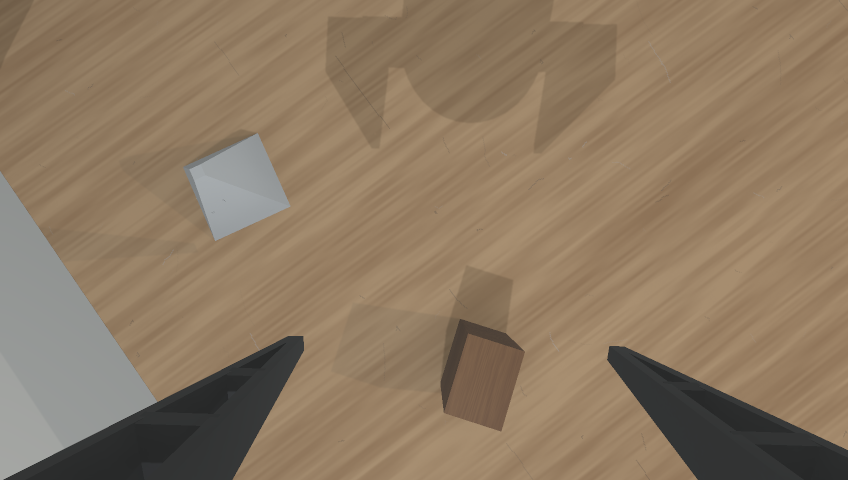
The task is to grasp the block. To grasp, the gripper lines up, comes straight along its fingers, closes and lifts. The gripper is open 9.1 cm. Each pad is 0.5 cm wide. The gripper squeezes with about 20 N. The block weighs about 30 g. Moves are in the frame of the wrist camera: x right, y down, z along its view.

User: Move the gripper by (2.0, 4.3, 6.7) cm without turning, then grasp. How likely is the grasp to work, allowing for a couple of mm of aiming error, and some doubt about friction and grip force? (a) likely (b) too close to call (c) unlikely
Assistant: b
